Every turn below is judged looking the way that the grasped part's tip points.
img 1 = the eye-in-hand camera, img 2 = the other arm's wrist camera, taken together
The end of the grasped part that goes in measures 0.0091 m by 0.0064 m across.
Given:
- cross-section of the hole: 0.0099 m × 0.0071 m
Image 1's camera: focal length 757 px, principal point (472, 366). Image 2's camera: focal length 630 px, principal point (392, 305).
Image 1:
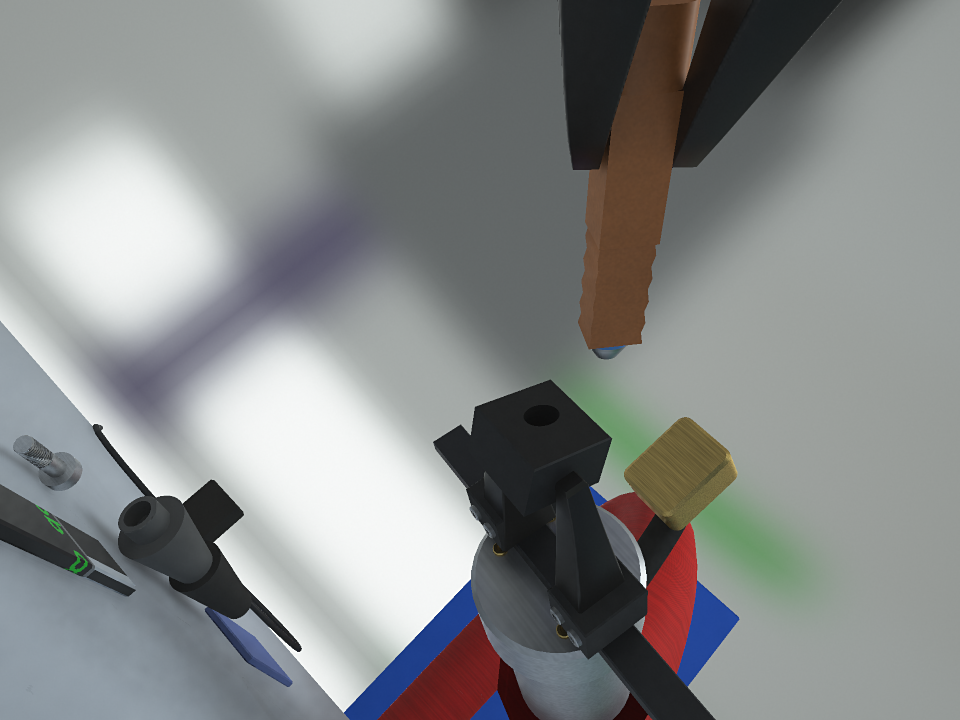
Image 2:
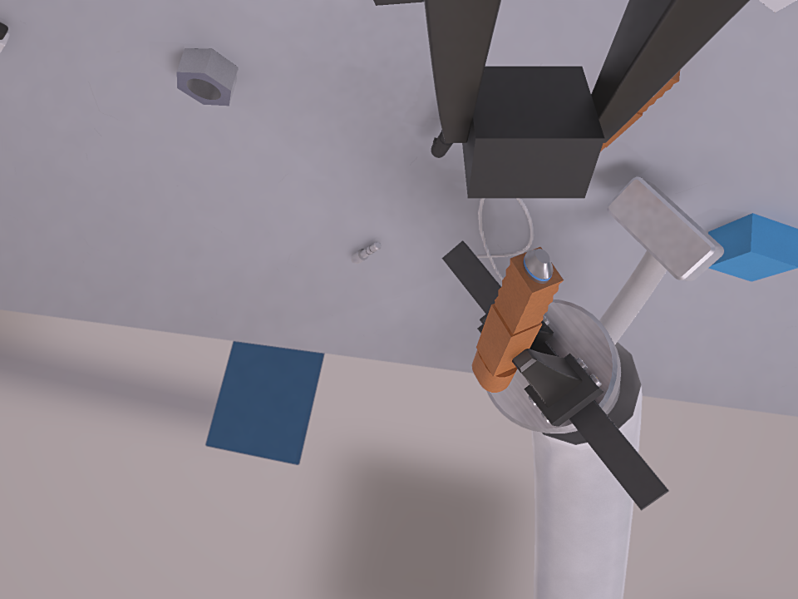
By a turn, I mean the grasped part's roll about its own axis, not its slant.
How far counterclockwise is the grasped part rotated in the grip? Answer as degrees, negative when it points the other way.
7

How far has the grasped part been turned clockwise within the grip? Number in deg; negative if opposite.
-7

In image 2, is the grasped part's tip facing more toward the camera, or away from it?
Toward
